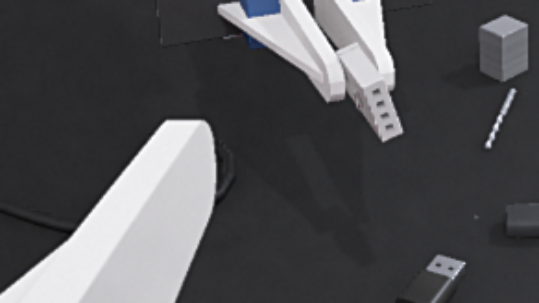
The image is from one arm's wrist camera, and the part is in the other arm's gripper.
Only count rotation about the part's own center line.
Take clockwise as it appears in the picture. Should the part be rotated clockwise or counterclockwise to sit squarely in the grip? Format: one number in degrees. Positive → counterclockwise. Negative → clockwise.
-16.5

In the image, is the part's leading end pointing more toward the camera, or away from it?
Toward

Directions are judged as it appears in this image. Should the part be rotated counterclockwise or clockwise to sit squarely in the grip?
Clockwise

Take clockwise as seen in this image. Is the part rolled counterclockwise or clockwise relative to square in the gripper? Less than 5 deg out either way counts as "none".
Counterclockwise

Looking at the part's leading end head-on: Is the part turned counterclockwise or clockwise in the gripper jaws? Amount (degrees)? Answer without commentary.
Counterclockwise, 16.5 deg
